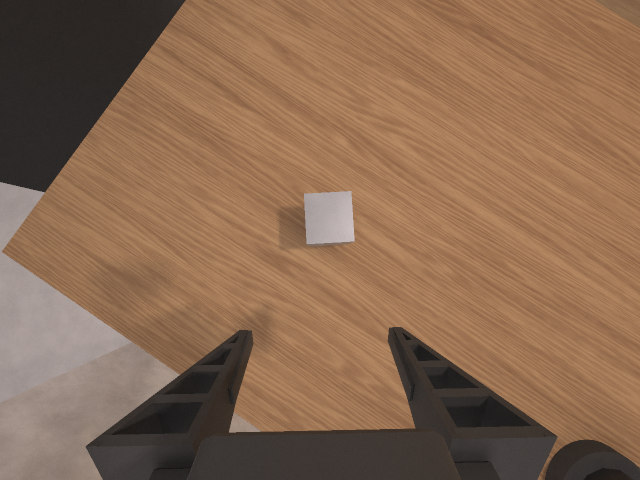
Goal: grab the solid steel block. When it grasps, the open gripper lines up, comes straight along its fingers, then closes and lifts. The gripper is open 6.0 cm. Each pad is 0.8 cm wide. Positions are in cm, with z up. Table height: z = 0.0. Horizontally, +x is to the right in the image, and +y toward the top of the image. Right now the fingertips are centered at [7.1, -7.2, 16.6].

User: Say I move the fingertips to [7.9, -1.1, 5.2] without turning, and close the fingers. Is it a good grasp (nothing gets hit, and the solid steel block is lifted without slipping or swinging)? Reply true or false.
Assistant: true

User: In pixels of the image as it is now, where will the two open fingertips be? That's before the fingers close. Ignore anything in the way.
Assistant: [295, 227] and [363, 226]

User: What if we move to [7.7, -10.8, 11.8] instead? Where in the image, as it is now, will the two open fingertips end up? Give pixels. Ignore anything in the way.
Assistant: [281, 373] and [379, 371]

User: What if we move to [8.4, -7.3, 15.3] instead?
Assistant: [284, 331] and [407, 329]

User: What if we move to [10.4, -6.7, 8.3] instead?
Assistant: [324, 297] and [403, 295]

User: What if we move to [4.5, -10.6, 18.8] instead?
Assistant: [163, 454] and [333, 450]
